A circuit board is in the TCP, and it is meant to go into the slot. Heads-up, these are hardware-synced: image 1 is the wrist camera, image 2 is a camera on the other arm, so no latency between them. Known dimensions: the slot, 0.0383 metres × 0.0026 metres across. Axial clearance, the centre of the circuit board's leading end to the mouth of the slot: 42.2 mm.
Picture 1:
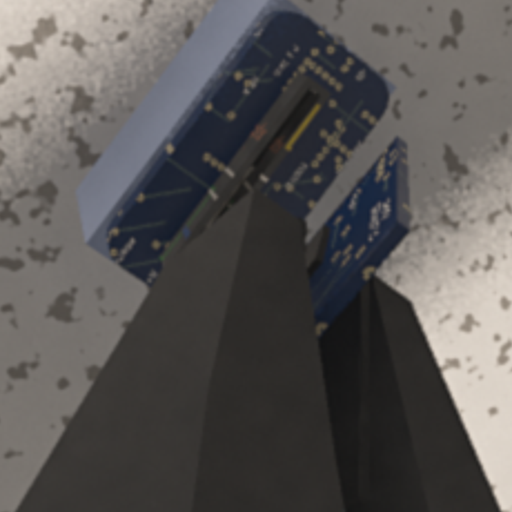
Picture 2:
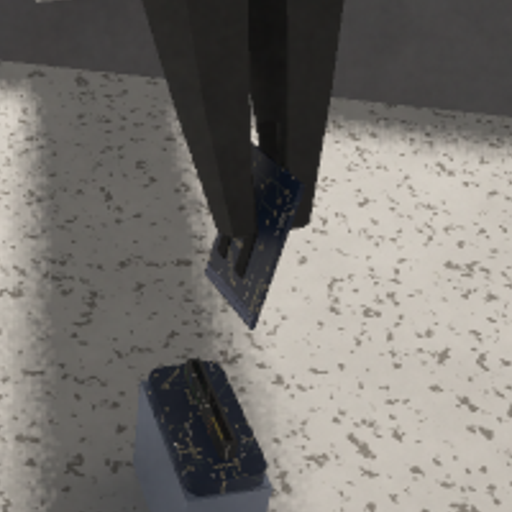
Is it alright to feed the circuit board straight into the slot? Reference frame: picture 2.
No. Tilt the circuit board's rear end 8 degrees left and 18 degrees towards the camera, pivoting on its leading end. Then slide it straight in.
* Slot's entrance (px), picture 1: (248, 181)
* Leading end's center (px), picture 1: (311, 246)
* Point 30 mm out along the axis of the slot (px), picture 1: (289, 224)
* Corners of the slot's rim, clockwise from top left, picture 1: (309, 86), (321, 96), (186, 275), (174, 267)
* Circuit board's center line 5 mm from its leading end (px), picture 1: (308, 257)
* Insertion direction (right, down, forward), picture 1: [-0.26, -0.20, 0.95]
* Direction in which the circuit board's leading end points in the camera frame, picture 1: [0.08, -0.22, 0.97]
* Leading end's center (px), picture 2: (228, 300)
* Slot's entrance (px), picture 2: (211, 399)
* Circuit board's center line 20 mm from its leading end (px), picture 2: (248, 238)
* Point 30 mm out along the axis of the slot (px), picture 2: (222, 331)
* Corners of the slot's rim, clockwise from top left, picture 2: (190, 361), (197, 360), (233, 440), (225, 442)
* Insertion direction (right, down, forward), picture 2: [-0.05, 0.66, 0.75]
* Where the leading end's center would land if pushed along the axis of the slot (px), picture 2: (211, 399)
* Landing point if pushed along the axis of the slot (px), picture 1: (248, 181)

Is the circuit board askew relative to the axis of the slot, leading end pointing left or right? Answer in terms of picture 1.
Right

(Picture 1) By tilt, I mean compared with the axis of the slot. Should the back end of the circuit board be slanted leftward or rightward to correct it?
It should be slanted rightward.
